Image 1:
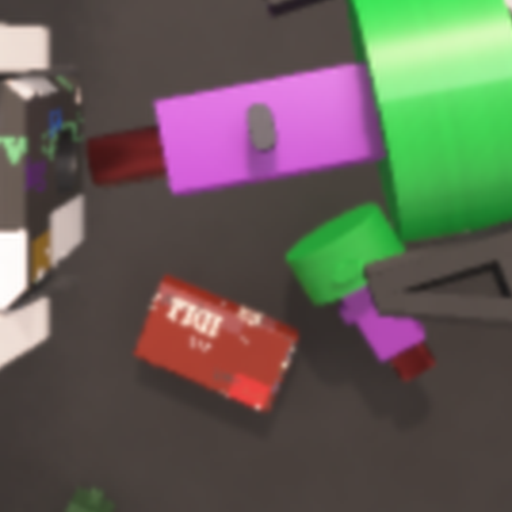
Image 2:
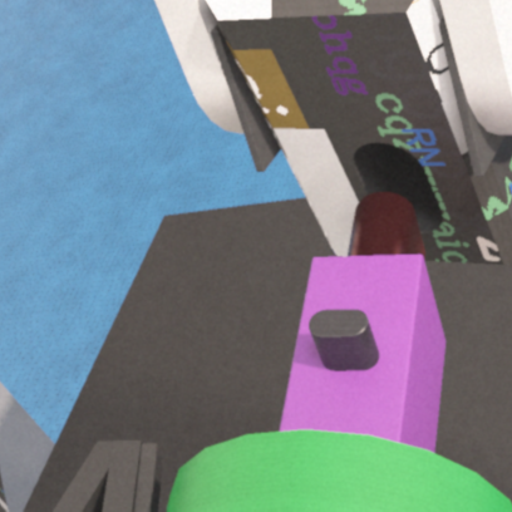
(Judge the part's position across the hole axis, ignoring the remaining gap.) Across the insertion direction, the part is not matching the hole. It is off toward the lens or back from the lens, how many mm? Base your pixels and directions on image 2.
Back from the lens, 2.5 mm.
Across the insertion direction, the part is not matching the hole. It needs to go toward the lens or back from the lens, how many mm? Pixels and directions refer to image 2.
Toward the lens, 2.5 mm.
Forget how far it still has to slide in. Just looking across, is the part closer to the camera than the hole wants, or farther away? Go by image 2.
farther away
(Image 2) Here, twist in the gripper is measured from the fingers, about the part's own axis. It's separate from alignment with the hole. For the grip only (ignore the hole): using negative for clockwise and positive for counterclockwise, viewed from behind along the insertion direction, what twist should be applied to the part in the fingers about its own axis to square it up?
-12°
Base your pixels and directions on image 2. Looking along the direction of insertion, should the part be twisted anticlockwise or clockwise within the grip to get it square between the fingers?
clockwise
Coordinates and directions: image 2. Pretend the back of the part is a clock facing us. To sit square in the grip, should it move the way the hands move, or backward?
It should move the way the hands move, 12°.
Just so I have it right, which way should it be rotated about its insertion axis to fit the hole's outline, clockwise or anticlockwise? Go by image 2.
Anticlockwise
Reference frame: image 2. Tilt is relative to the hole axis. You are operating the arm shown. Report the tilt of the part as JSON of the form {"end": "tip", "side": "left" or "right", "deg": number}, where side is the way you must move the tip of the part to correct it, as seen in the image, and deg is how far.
{"end": "tip", "side": "right", "deg": 10}
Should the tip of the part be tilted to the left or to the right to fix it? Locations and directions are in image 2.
The tip should be tilted to the right.
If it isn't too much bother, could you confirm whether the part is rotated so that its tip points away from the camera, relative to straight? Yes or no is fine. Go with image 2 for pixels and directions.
Yes
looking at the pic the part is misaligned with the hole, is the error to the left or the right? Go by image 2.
to the right
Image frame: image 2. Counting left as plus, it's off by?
-0.9 mm
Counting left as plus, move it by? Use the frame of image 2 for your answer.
0.9 mm
